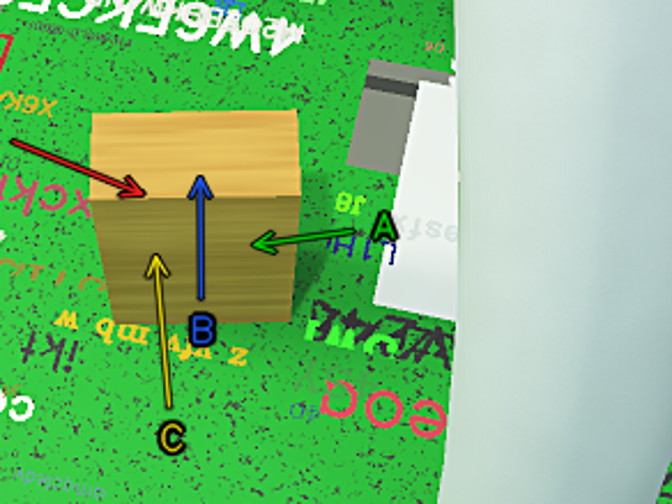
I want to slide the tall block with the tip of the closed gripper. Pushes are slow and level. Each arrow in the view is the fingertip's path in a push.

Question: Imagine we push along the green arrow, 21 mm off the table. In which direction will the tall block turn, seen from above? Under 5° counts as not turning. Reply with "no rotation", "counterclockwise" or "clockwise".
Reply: no rotation
